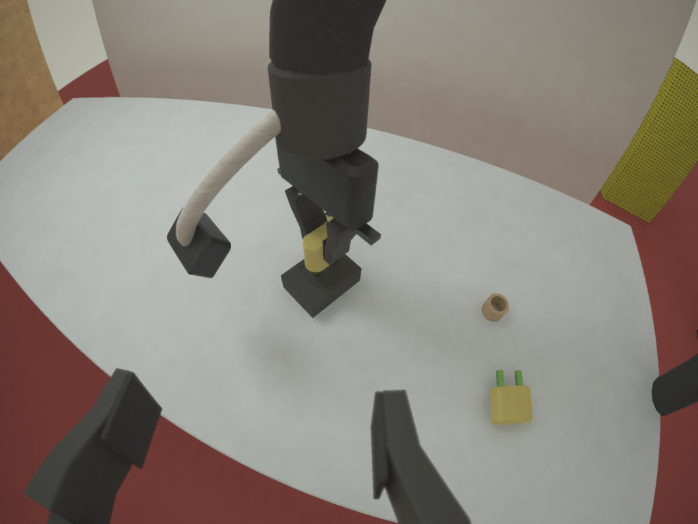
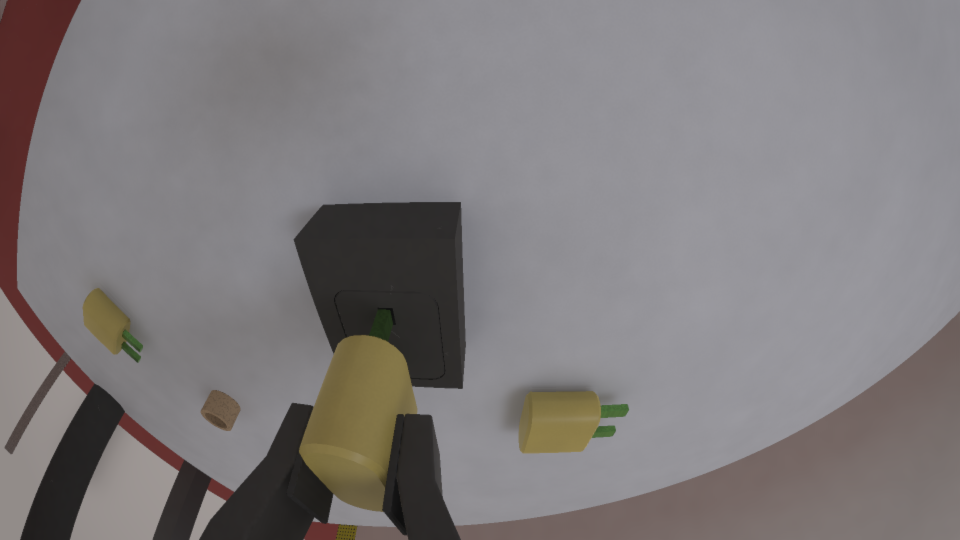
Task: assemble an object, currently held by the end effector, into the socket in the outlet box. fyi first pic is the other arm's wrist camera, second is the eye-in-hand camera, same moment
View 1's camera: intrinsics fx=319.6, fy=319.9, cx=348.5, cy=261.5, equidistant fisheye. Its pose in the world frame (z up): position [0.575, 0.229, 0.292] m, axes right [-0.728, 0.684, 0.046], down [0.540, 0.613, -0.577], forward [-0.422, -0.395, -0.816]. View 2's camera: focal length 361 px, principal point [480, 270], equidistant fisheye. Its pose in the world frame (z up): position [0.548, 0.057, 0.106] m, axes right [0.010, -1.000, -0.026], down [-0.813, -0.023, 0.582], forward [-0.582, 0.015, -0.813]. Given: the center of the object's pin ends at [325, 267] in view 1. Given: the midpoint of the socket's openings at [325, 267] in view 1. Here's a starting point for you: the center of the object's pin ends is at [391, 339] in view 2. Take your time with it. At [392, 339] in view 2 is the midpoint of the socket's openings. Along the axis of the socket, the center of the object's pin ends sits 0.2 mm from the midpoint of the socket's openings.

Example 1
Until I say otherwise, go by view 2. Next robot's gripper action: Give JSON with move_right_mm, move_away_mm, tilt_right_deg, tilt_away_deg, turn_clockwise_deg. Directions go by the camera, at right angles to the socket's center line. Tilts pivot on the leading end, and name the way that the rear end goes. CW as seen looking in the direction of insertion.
{"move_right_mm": 0.3, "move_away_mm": 0.3, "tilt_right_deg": 0, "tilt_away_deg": 0, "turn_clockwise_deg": 0}

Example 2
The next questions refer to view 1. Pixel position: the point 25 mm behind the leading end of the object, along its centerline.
[325, 253]

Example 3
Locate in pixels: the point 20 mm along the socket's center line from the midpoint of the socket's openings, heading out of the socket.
[325, 256]

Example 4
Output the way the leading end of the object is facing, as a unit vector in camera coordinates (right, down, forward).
[-0.04, 0.58, 0.81]

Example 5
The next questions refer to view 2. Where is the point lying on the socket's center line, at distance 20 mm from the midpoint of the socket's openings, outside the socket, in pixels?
[379, 386]

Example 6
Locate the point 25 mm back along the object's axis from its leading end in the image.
[375, 399]

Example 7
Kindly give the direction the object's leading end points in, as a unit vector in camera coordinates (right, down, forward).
[0.02, -0.58, 0.81]

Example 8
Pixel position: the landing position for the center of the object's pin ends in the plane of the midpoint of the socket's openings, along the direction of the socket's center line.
[391, 339]

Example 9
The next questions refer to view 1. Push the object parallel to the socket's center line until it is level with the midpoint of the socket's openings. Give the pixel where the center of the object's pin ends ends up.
[325, 268]
